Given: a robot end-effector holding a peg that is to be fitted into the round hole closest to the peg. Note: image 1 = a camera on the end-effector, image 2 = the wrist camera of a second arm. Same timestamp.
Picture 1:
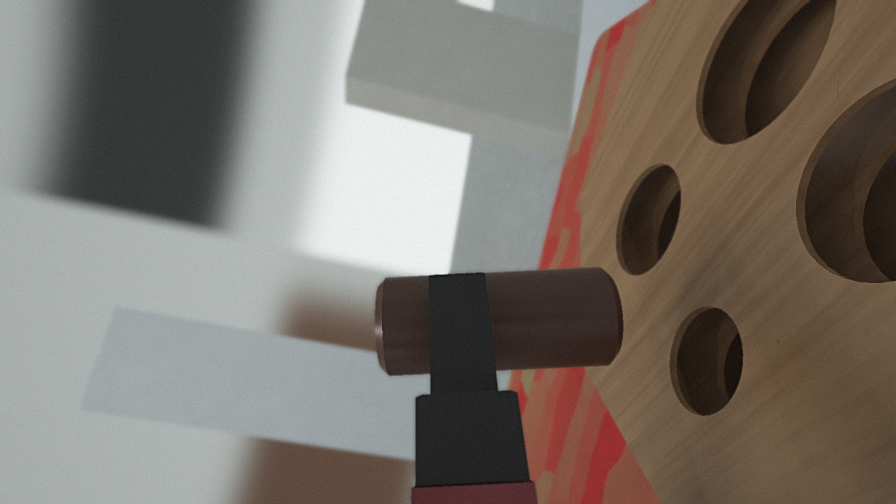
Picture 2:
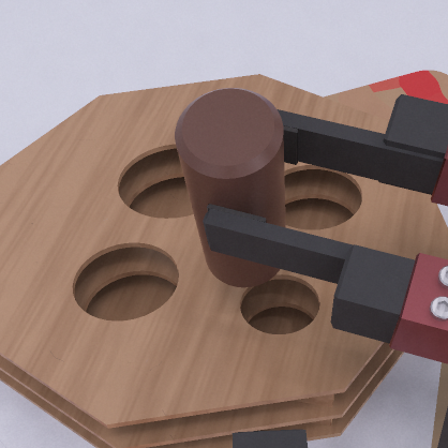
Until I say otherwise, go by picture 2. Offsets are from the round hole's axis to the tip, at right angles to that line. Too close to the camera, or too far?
Too far.
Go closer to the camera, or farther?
Closer.
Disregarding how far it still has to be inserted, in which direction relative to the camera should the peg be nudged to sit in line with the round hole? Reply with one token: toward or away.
toward
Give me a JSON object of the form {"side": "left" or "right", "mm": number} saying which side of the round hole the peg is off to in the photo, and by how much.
{"side": "left", "mm": 10}
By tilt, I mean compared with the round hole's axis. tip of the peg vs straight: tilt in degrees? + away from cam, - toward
+16.6°
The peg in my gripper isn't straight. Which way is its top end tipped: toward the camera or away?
Toward the camera.
